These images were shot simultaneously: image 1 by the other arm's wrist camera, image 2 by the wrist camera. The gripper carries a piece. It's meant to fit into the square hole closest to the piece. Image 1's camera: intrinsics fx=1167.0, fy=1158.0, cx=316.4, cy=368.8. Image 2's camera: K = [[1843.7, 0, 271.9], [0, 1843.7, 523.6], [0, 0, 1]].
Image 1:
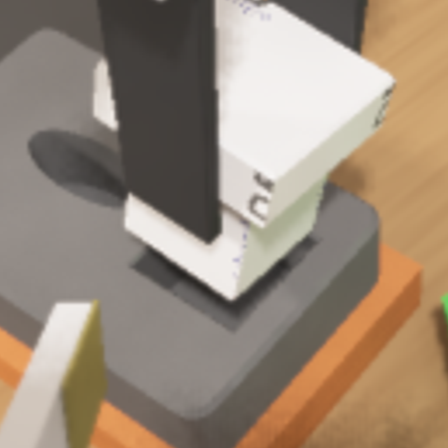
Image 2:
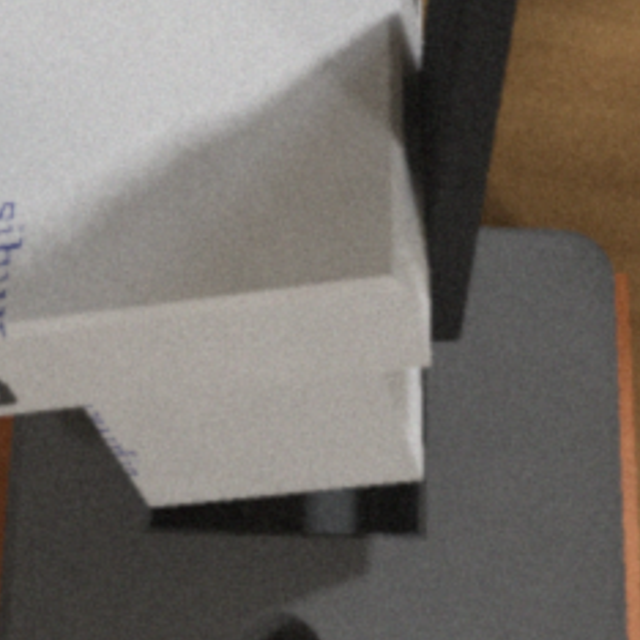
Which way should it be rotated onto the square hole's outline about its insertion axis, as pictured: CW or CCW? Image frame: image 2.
CW
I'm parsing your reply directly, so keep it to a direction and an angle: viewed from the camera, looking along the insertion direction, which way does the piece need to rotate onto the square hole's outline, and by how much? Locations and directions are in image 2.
clockwise 2°
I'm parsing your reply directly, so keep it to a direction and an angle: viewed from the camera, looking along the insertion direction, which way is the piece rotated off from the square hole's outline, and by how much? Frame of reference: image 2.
counterclockwise 2°
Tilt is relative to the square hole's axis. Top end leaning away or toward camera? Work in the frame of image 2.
away
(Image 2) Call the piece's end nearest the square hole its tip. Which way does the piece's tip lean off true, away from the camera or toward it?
Toward
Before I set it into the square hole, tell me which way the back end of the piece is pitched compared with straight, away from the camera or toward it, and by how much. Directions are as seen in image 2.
Away from the camera by 8°
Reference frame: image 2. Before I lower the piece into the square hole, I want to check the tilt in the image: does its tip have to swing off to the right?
No
